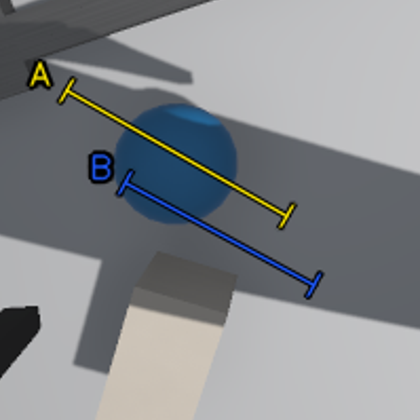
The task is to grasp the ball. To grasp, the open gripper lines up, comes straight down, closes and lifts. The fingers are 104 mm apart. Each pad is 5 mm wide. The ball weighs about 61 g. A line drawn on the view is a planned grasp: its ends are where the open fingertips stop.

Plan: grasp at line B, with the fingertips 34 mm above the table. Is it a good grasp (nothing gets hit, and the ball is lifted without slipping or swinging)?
No.
